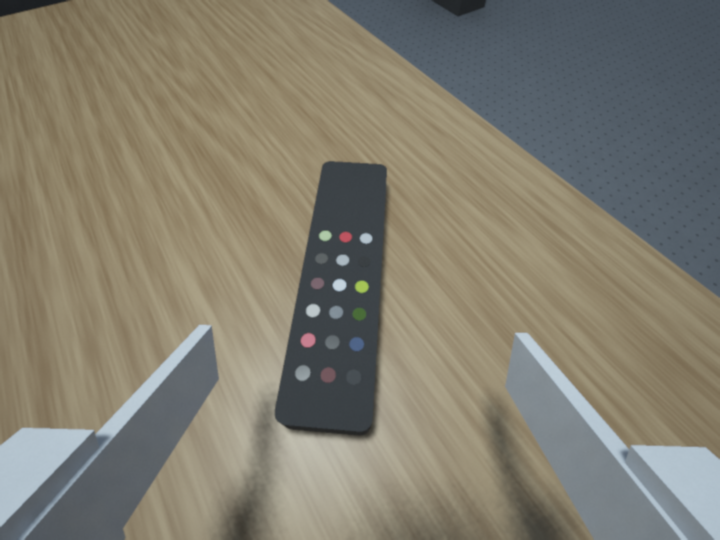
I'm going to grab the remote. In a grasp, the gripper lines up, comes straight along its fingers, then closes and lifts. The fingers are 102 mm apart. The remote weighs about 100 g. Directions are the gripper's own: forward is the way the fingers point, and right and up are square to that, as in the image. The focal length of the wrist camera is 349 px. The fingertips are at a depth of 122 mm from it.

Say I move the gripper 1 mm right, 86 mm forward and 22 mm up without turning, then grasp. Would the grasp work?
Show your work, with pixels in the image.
Open fingertips: (276, 233) and (457, 237)
Their height above the table: 25 mm
Way in: clear.
The fingers overlap it by 2 mm from their tips.
They meet a corner or a slope.
That's too steep for friction to hold.
Answer: No.
